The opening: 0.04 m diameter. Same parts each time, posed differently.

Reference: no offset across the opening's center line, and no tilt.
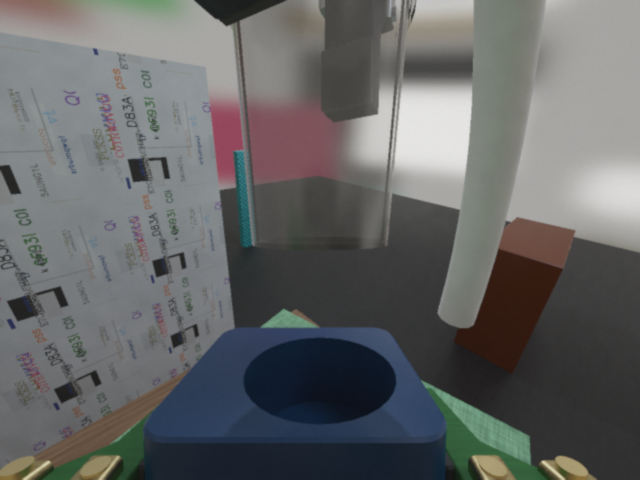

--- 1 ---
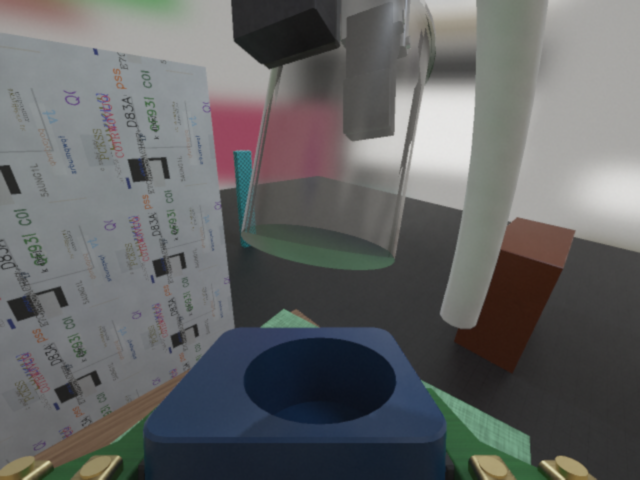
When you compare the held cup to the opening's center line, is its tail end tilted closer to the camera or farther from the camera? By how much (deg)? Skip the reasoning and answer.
19.8° farther
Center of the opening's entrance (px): (319, 369)
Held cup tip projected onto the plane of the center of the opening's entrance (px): (317, 389)
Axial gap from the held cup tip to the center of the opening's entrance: 32.8 mm

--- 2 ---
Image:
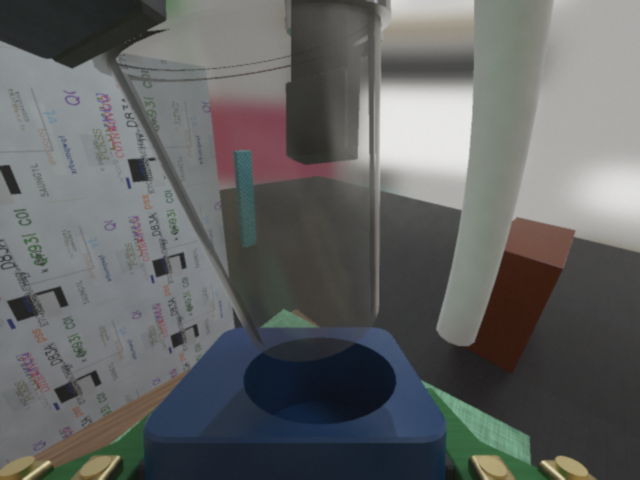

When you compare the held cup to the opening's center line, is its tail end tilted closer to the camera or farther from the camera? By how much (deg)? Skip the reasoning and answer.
23.1° closer
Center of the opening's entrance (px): (319, 369)
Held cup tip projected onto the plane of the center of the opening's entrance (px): (311, 371)
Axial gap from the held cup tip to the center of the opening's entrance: 18.1 mm

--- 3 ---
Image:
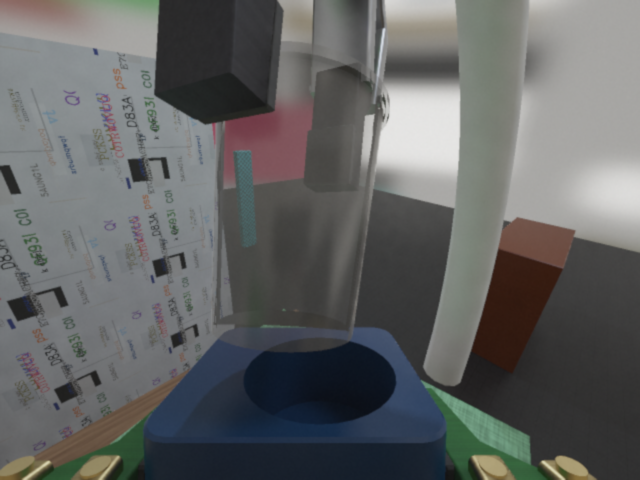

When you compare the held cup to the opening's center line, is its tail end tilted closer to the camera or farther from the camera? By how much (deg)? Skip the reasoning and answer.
7.0° farther
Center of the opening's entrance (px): (319, 369)
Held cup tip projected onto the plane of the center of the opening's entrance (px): (284, 377)
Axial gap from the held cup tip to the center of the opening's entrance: 13.0 mm

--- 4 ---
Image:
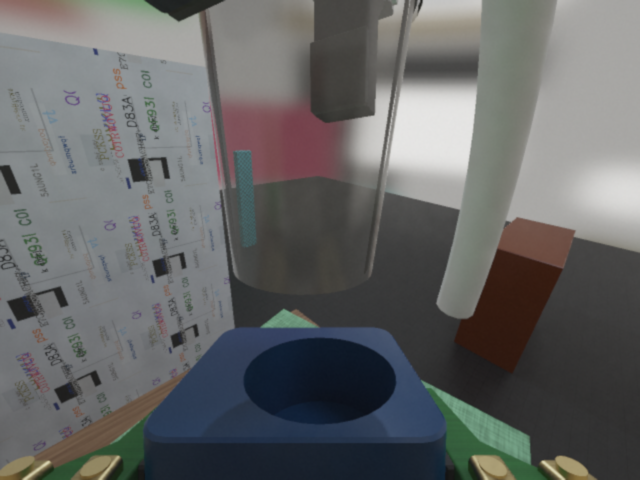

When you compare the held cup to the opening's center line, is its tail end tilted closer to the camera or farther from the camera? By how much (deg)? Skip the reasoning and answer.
10.6° closer
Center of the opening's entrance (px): (319, 369)
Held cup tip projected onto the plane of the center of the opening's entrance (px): (304, 372)
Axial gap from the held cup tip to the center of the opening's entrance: 28.6 mm

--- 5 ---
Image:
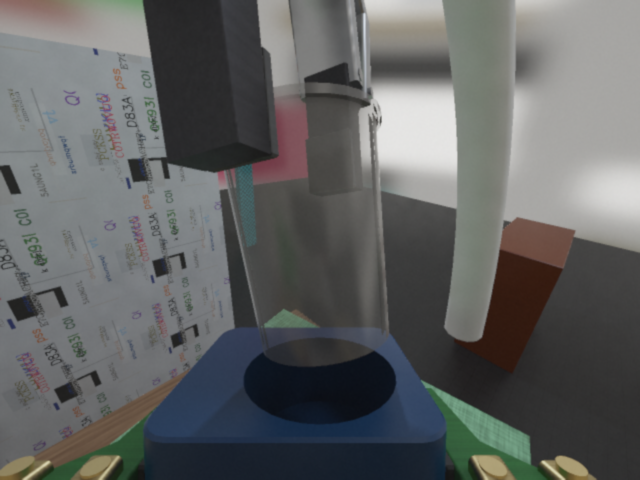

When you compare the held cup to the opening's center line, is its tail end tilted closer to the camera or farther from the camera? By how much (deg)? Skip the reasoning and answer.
2.9° farther
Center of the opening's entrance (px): (319, 369)
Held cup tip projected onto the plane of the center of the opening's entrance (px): (325, 363)
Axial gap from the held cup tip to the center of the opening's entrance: 8.1 mm

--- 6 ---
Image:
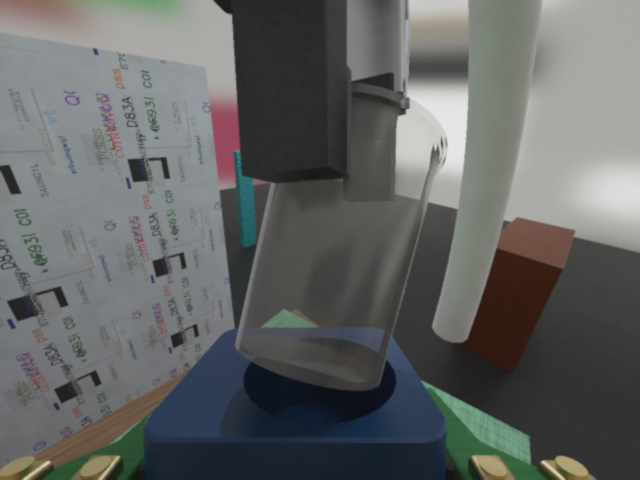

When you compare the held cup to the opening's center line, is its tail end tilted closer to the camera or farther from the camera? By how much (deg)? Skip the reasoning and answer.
14.7° farther
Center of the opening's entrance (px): (319, 369)
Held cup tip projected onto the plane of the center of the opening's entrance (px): (307, 386)
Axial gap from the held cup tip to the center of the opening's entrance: 7.0 mm

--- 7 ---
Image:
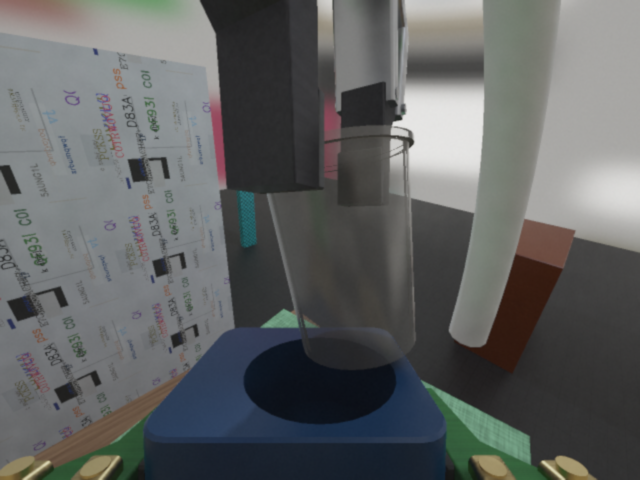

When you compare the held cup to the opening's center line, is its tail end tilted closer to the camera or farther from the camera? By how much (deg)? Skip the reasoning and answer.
2.9° closer
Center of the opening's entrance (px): (319, 369)
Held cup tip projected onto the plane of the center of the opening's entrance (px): (357, 347)
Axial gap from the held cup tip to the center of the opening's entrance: 3.5 mm
